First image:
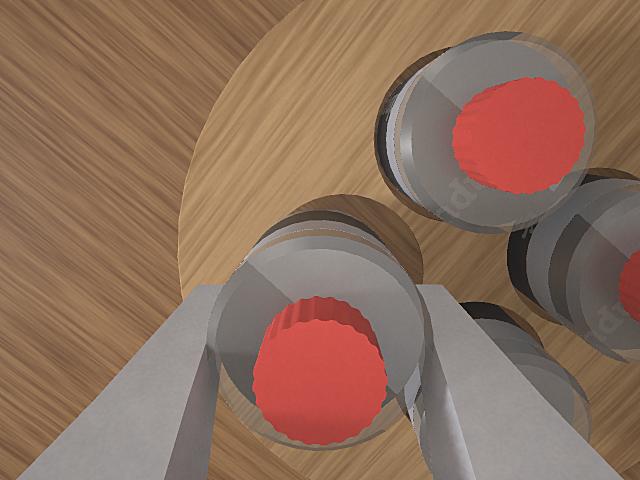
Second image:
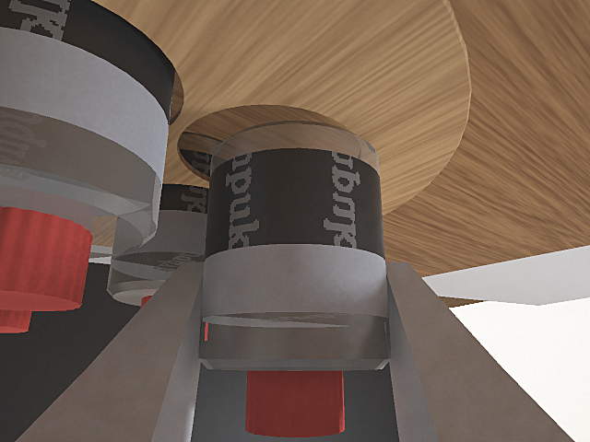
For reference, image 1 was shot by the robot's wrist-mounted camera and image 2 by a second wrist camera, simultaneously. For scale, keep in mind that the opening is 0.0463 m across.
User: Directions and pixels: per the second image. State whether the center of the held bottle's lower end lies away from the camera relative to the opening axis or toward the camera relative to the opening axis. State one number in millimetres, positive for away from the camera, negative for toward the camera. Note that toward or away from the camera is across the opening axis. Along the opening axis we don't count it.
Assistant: -1.5

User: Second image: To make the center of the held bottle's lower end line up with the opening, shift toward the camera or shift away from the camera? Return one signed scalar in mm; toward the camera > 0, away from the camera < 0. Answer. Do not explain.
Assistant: -1.5

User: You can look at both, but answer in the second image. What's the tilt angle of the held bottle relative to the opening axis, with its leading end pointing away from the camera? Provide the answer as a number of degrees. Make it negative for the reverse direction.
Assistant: -3
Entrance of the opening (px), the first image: (342, 275)
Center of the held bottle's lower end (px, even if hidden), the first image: (320, 280)
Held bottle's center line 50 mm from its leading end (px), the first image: (320, 351)
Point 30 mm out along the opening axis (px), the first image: (348, 313)
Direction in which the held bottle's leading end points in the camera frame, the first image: [0.00, -0.17, 0.99]
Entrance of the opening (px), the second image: (269, 158)
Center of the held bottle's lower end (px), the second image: (294, 159)
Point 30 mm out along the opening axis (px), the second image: (267, 272)
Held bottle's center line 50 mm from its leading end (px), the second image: (294, 367)
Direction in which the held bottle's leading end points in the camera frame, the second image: [0.00, -0.95, 0.30]
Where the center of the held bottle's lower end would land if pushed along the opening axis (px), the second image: (294, 155)
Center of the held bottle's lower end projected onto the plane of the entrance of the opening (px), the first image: (320, 279)

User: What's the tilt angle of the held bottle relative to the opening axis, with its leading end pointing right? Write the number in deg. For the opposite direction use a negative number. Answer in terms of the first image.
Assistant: 0
